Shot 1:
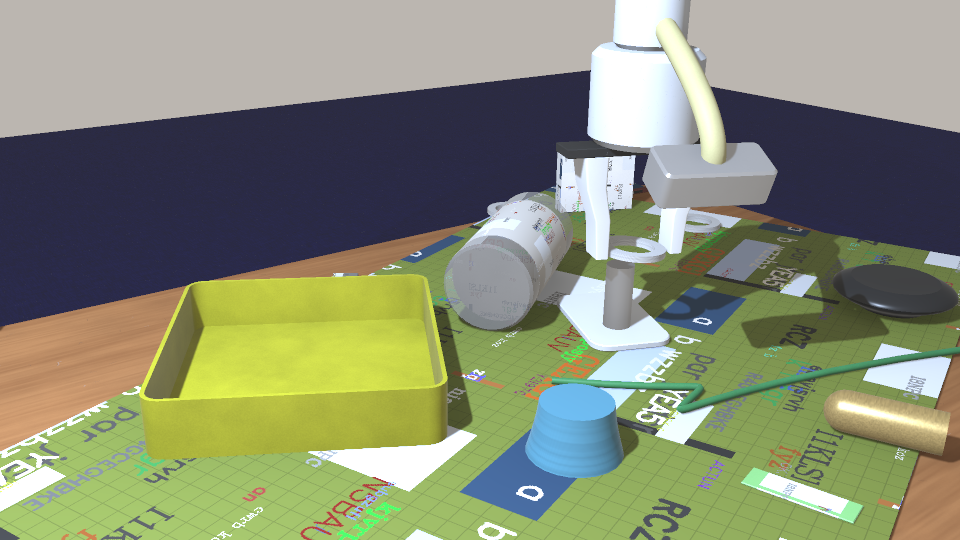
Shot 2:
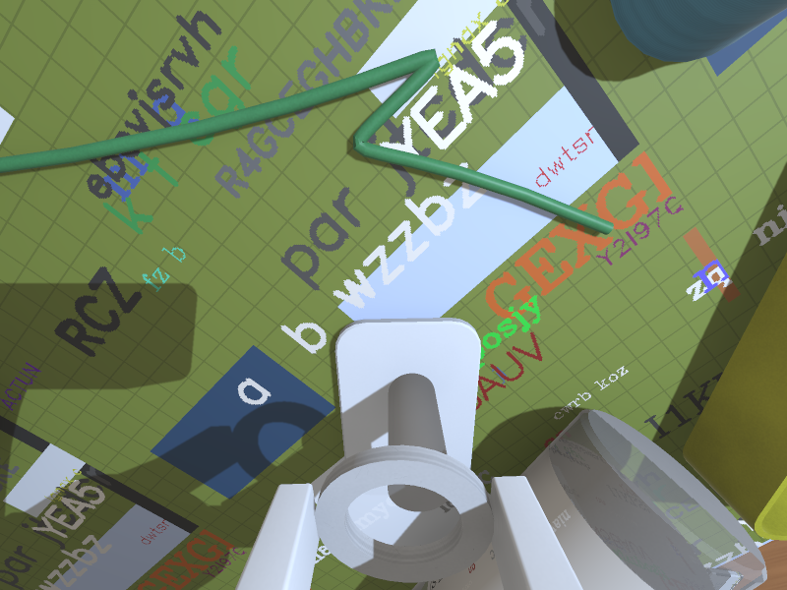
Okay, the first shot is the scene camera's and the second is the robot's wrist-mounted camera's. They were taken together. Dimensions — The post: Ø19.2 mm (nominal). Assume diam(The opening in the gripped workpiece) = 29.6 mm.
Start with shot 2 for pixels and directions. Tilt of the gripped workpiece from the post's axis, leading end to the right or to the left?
right
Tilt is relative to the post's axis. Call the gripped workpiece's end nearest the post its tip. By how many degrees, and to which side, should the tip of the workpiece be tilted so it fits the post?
4° to the left
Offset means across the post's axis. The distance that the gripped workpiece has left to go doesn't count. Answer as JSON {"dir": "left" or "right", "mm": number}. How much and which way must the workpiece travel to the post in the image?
{"dir": "right", "mm": 5}
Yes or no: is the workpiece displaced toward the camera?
Yes
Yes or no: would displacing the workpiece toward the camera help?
No
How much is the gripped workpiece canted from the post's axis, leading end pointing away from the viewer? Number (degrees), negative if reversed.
0
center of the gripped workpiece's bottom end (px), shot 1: (631, 252)
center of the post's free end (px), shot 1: (620, 264)
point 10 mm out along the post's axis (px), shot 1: (621, 250)
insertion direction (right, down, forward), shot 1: [-0.01, 0.93, 0.36]
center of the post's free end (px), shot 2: (420, 489)
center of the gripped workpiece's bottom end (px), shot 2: (403, 509)
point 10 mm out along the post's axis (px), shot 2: (423, 522)
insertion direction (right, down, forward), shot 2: [-0.01, -0.37, 0.93]
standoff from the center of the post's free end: 10 mm
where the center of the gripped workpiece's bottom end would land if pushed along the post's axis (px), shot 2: (402, 476)
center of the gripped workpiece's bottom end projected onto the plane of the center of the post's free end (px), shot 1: (630, 266)
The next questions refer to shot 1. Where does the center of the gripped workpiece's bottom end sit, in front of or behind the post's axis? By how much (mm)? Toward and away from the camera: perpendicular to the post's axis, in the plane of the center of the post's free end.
in front, 2 mm
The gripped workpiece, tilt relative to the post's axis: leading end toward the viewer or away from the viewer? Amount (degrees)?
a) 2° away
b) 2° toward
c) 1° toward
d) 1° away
b
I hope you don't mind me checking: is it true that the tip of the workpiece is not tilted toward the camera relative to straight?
No
